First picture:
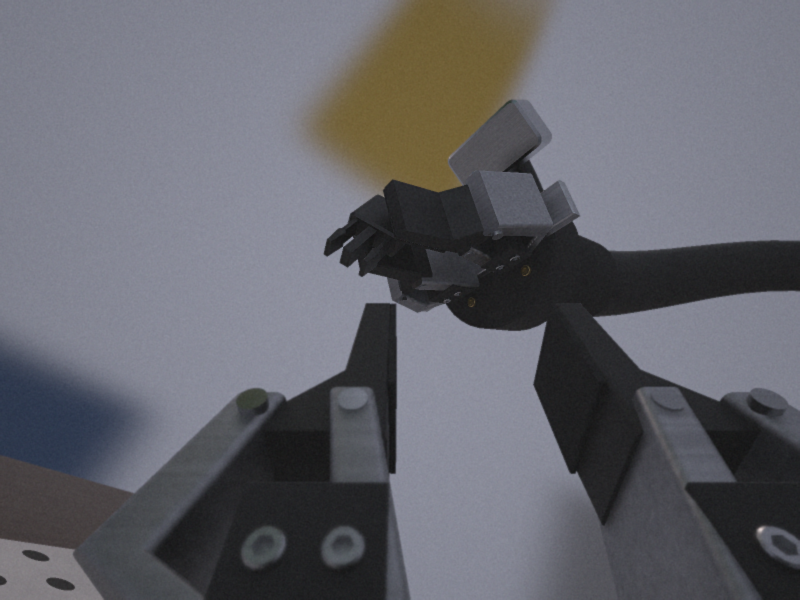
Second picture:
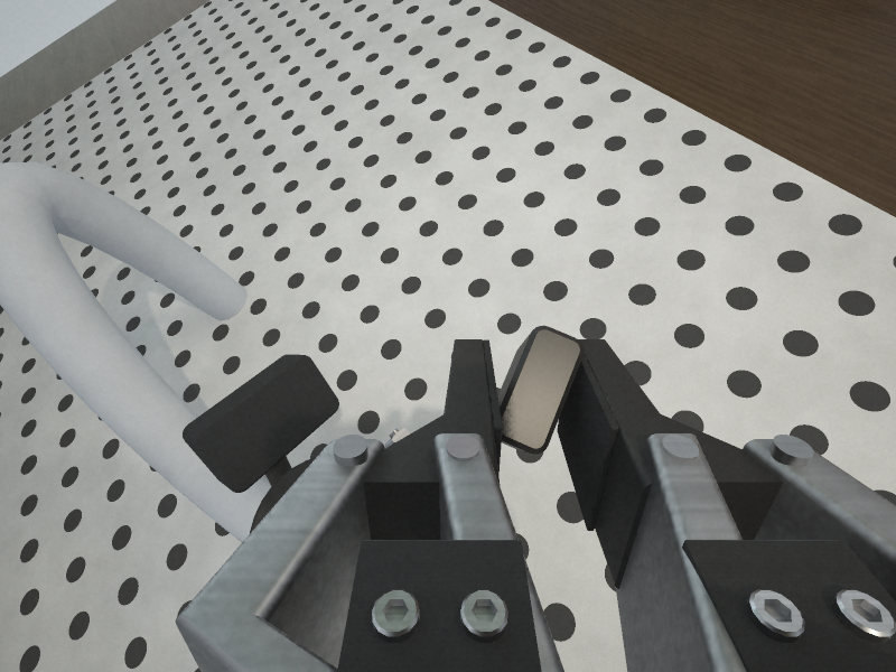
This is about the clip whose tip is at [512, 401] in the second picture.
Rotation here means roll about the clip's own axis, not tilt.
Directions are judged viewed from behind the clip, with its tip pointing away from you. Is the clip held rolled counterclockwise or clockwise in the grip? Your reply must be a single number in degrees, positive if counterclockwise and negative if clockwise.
-23.8

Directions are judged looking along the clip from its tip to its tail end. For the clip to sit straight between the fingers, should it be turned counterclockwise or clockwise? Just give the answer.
clockwise

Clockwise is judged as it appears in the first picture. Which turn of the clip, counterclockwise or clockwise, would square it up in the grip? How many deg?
23.8° clockwise

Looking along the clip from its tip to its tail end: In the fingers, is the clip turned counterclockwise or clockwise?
counterclockwise
